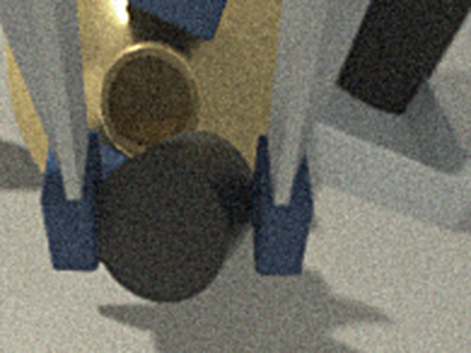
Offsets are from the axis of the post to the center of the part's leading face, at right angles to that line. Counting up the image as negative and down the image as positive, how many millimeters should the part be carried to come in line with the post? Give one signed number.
-15.4 mm
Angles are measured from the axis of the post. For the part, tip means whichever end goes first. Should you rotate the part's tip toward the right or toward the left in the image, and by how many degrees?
Toward the left, 16°
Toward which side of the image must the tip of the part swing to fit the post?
Left
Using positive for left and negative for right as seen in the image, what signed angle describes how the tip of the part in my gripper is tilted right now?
-16°
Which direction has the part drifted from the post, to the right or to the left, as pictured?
It has drifted to the right.
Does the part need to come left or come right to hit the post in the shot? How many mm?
Left, 8.8 mm
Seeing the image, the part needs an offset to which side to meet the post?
The left
